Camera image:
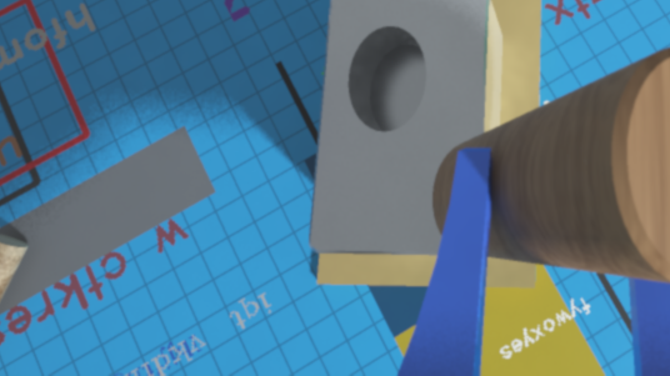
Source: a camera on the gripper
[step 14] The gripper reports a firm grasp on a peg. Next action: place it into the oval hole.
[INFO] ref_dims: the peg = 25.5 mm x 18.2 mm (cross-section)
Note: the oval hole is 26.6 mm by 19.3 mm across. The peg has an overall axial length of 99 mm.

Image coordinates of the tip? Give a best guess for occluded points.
(470, 196)

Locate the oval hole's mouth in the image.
(387, 78)

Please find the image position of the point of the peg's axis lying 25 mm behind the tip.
(500, 191)

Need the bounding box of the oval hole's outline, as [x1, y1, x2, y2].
[348, 26, 426, 131]

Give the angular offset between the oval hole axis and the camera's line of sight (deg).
17°

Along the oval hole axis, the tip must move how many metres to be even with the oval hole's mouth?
0.0050 m

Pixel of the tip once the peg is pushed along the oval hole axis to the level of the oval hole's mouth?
(472, 197)

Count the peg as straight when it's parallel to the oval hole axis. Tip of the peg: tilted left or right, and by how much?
Left by 20°

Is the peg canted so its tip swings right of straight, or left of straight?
Left

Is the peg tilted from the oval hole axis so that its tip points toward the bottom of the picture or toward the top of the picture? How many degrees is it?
Down, 2°

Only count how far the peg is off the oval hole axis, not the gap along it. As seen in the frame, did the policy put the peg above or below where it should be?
Below

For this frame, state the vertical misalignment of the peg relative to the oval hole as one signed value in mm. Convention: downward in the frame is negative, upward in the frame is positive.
-28.8 mm
